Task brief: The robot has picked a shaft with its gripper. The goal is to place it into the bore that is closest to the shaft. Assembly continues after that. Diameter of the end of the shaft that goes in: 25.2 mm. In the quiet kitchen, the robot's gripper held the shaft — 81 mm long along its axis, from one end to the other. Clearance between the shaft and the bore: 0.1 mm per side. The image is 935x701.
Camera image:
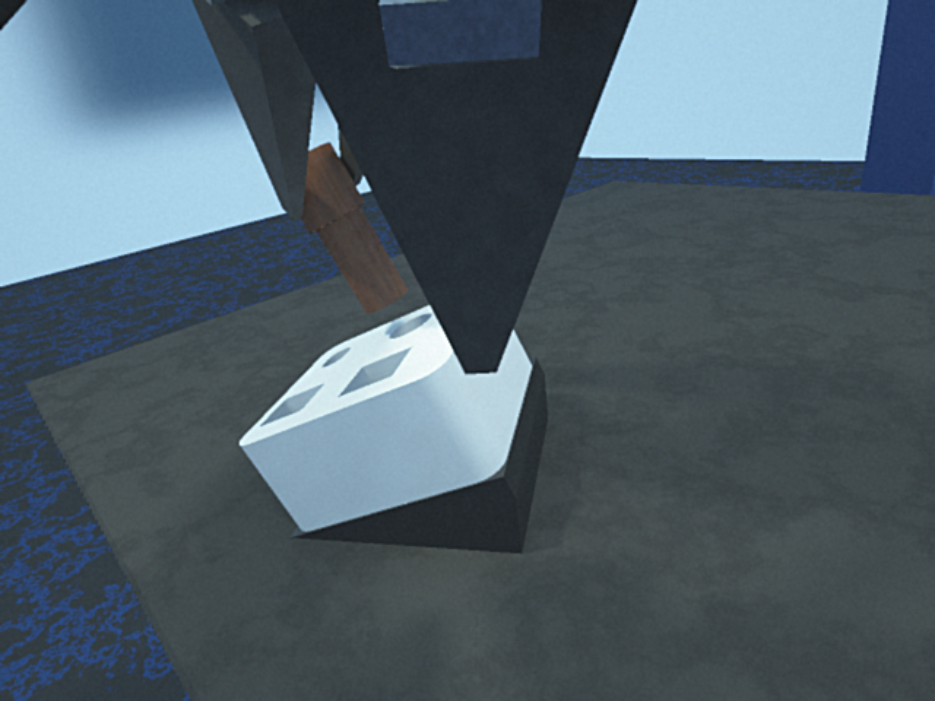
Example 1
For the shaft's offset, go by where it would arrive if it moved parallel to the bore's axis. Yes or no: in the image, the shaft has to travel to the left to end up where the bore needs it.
No
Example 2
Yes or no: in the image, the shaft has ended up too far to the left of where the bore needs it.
Yes
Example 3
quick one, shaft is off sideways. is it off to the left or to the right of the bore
to the left
